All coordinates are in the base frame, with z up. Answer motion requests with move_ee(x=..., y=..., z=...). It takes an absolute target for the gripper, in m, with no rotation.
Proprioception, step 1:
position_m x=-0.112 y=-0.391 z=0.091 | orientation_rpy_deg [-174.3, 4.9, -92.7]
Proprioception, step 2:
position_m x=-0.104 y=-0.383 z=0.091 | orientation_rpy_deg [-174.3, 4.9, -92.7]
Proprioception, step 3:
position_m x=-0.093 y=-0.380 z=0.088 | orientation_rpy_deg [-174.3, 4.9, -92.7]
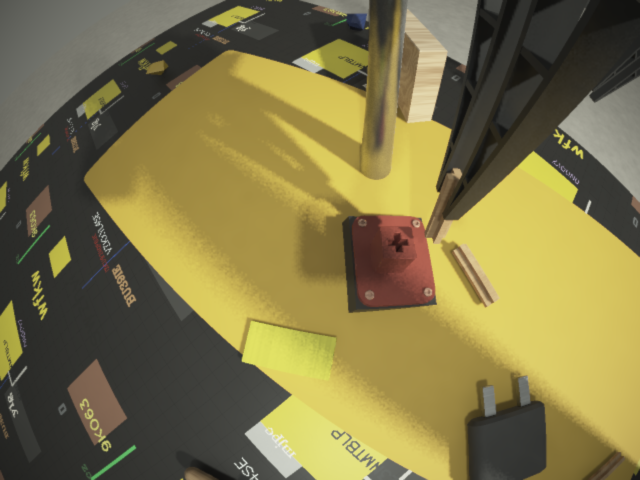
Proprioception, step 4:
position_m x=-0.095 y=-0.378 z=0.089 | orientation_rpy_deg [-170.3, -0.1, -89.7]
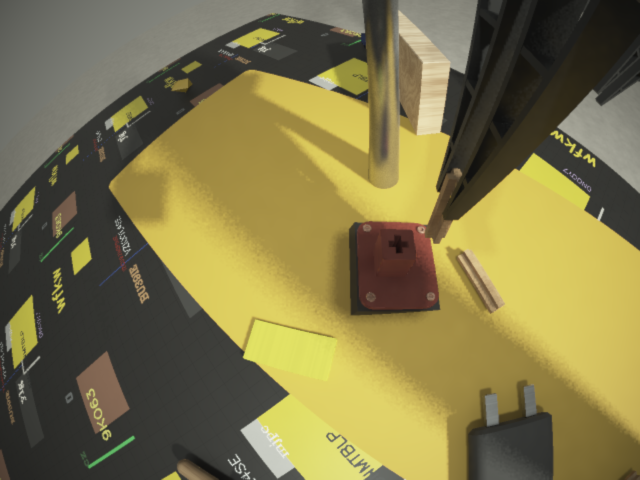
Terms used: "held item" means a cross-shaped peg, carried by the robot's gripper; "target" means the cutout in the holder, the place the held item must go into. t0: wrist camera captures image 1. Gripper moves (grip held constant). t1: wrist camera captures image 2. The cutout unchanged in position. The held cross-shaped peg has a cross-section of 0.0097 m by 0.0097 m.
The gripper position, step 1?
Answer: x=-0.112 y=-0.391 z=0.091
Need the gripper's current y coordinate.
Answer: -0.378 m
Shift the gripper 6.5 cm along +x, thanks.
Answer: move_ee(x=-0.030, y=-0.378, z=0.089)
